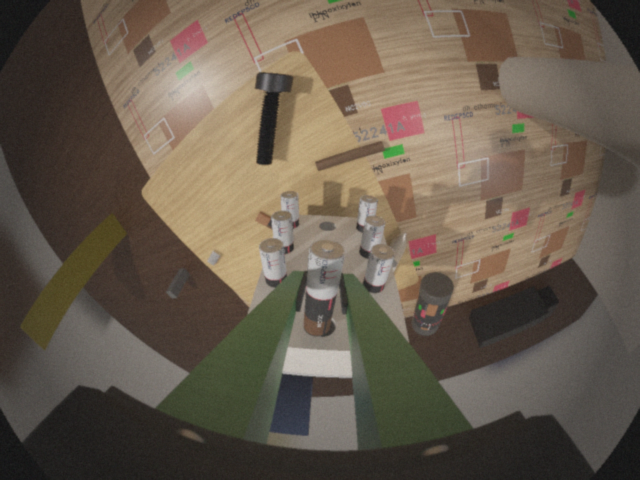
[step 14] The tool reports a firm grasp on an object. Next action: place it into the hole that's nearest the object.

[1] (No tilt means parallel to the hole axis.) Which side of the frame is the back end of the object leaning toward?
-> Right
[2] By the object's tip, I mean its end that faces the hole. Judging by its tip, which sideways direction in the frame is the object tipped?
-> Left
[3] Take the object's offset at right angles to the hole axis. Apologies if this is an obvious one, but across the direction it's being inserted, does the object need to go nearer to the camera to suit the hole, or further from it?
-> further
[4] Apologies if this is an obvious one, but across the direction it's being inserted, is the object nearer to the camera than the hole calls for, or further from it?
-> nearer
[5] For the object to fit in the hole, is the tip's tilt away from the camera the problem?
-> No
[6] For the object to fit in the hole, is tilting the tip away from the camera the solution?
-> Yes
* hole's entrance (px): (322, 325)
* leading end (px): (316, 326)
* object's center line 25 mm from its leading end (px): (319, 302)
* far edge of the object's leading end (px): (317, 316)
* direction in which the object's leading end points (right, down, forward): [-0.10, 0.84, 0.53]
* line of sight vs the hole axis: 30°
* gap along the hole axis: 2.2 mm
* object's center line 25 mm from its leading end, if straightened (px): (317, 305)
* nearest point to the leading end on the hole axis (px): (322, 323)
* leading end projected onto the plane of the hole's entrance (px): (316, 327)
